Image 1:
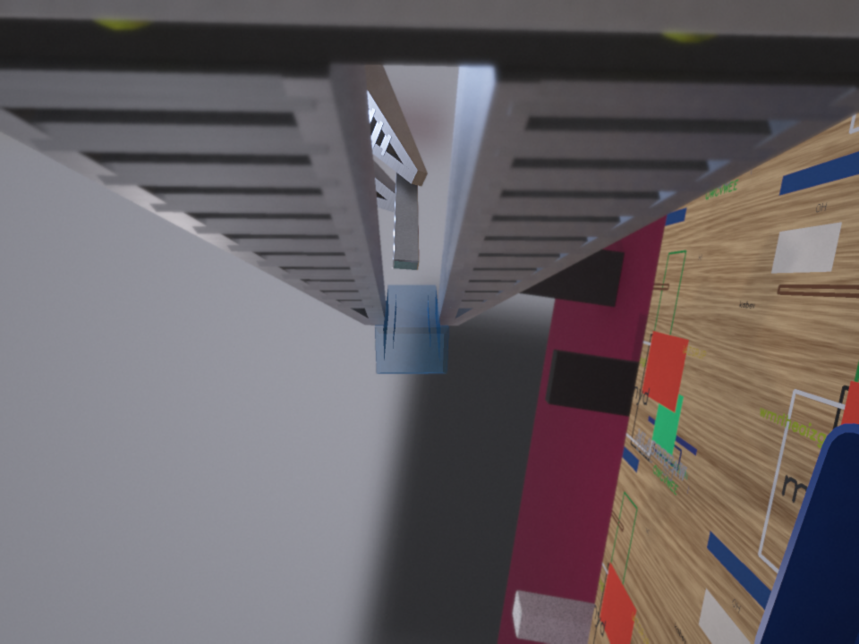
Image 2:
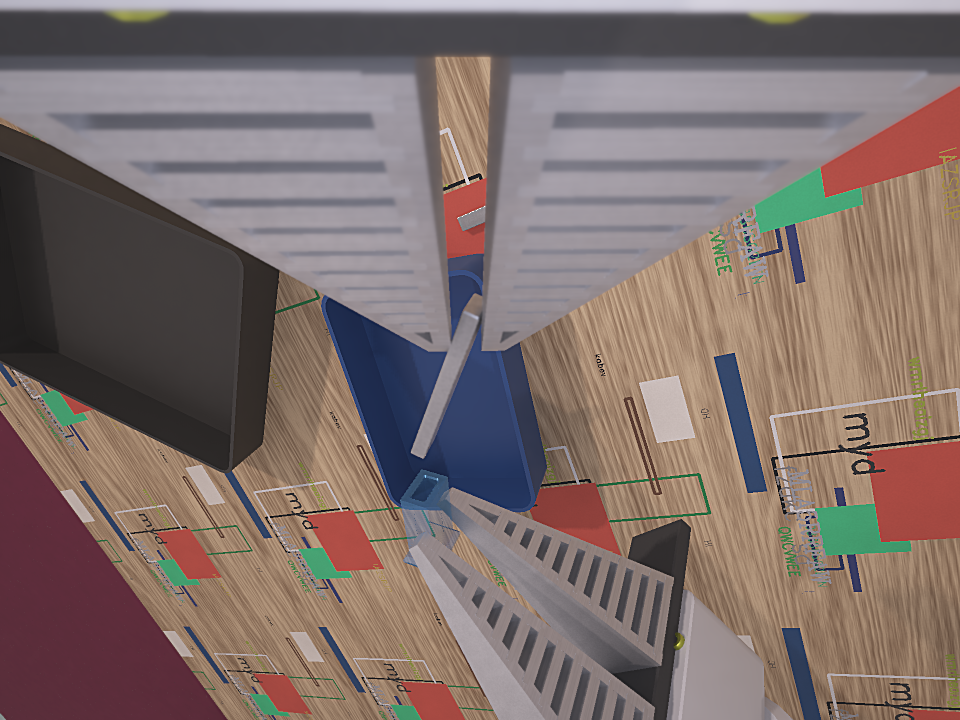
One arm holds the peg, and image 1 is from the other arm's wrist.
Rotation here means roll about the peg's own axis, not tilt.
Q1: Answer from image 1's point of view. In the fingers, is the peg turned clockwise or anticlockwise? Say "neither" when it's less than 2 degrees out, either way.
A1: anticlockwise
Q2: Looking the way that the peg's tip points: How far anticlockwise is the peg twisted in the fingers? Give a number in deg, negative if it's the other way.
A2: -20
